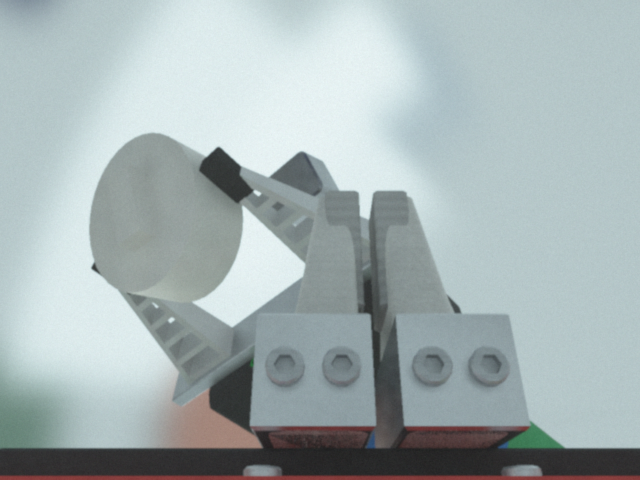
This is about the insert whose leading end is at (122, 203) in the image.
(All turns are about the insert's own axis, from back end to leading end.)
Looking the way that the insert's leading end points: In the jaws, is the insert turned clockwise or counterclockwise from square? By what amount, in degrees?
5 degrees counterclockwise
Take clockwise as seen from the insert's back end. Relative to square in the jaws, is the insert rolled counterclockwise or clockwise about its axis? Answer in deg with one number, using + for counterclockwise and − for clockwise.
5
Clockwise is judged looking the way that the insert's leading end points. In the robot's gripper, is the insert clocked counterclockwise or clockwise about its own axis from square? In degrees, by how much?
5 degrees counterclockwise
